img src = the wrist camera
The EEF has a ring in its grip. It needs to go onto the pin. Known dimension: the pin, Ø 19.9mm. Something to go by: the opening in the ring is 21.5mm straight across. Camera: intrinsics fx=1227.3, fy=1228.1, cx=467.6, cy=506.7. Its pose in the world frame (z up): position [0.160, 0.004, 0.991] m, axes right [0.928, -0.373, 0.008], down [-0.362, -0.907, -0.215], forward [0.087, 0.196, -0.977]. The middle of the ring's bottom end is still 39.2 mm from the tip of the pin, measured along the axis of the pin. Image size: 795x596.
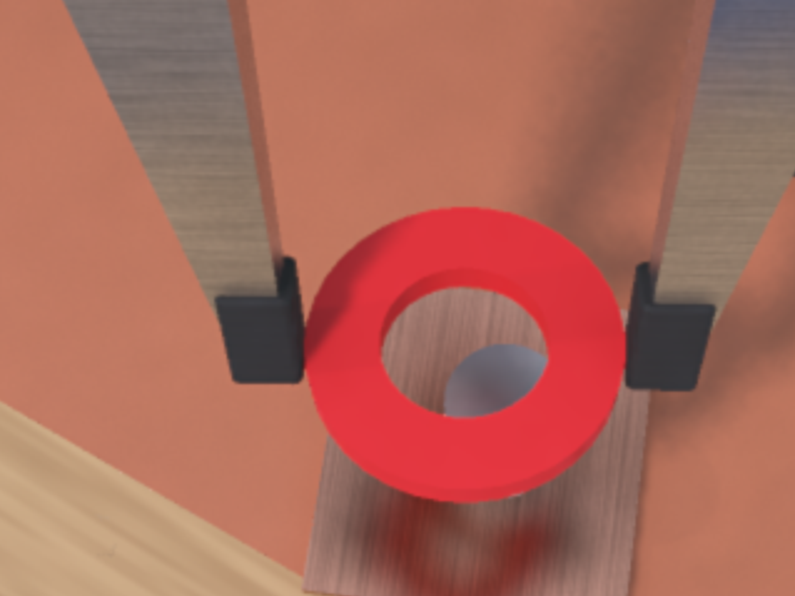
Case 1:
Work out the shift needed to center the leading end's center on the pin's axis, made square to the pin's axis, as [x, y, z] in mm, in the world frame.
[8.7, 3.3, 0.0]

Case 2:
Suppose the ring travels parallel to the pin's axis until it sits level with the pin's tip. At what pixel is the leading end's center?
[463, 440]

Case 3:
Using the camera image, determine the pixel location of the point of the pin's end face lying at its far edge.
[509, 343]

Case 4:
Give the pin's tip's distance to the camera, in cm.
19.9 cm

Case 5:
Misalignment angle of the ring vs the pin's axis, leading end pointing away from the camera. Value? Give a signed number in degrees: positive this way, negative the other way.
-10

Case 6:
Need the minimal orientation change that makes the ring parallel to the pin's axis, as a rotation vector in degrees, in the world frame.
[9, -3, 0]

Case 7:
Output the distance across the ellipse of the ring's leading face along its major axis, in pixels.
313 px

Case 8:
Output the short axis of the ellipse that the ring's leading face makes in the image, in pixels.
275 px

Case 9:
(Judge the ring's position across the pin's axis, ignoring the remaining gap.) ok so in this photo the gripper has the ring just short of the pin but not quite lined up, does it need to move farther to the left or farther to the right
farther to the right

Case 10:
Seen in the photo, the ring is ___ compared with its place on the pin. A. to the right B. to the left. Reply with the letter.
B

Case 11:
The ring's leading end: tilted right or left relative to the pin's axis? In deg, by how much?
Right, 1°

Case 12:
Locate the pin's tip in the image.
[505, 402]

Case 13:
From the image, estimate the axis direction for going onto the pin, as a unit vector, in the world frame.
[0.00, 0.00, -1.00]

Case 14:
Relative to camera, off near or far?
Near

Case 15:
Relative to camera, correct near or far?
Far

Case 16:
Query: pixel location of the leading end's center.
[464, 358]

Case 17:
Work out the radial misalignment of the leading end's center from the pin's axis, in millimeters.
9.3 mm
